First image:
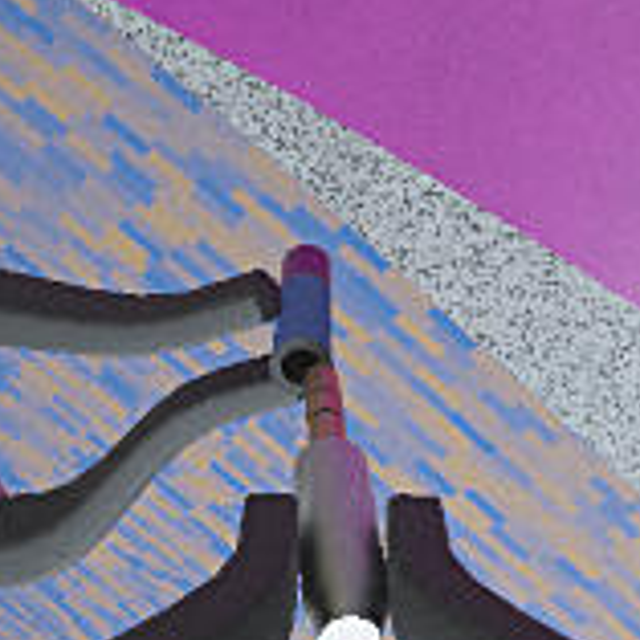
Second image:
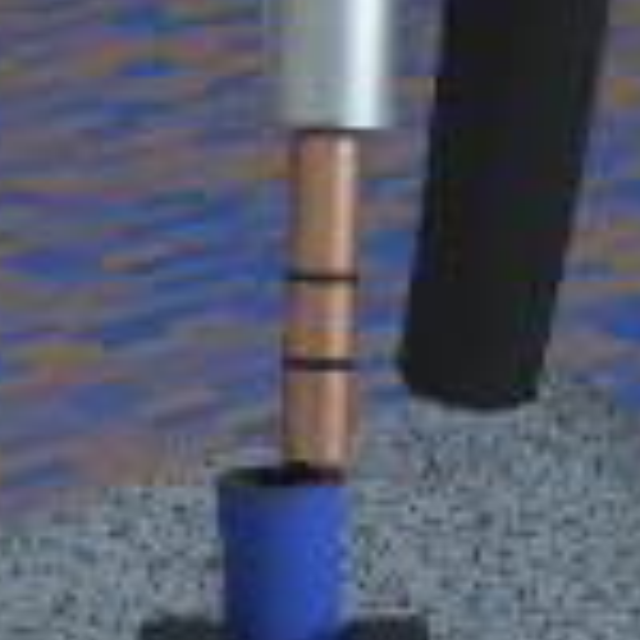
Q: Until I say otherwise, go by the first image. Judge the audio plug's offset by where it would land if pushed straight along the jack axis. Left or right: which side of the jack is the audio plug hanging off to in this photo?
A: right

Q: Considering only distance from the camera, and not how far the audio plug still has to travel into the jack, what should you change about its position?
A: Move it closer to the camera

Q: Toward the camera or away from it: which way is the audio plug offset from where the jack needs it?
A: Away

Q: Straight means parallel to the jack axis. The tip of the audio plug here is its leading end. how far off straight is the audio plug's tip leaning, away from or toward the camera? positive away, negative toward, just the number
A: -2°

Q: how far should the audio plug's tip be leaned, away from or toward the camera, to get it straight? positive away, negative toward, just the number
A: +2°

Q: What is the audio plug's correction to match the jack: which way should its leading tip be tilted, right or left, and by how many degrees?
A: Right, 4 degrees

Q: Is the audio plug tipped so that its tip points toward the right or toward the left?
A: Its tip points toward the left.
